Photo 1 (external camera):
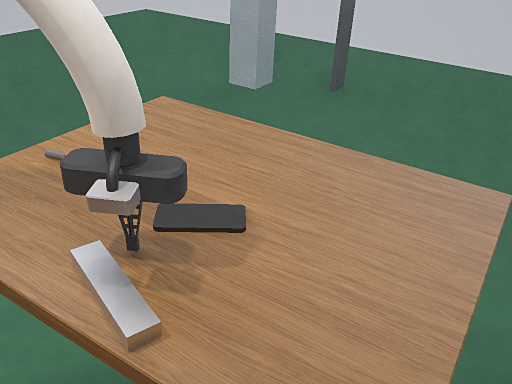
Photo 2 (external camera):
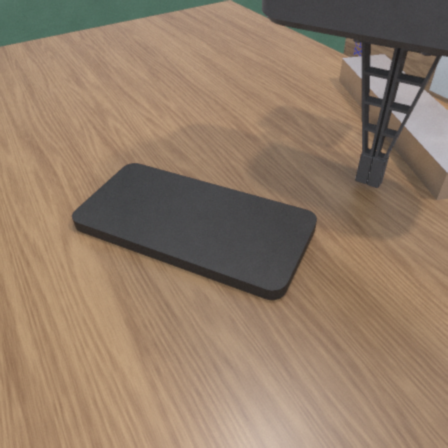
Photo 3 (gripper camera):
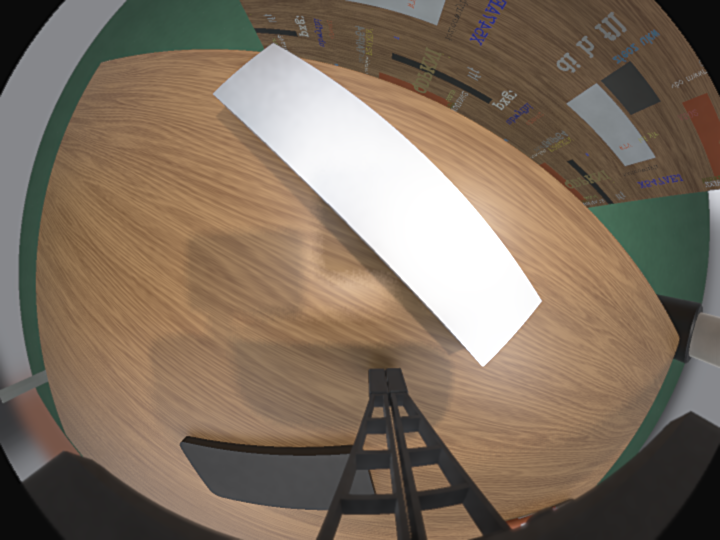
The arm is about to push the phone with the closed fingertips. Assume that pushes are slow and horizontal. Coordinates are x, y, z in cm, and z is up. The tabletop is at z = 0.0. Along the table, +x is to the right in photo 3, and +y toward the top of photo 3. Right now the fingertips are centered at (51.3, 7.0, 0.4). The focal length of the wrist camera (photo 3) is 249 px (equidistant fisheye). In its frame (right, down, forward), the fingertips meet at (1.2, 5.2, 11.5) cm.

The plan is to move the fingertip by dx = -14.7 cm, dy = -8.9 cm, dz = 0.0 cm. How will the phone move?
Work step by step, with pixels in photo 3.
The push goes from (384, 375) to (187, 450).
In photo 3, it goes mostly left.
The center of mass is at (271, 480).
The push's line passes above the center of mass.
Pushing left, above the center of mass, turns it counterclockwise.
Answer: It slides, and turns counterclockwise by about 10° (seen from above).

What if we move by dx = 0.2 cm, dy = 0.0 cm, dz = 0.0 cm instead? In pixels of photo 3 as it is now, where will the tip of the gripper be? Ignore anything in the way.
(388, 375)
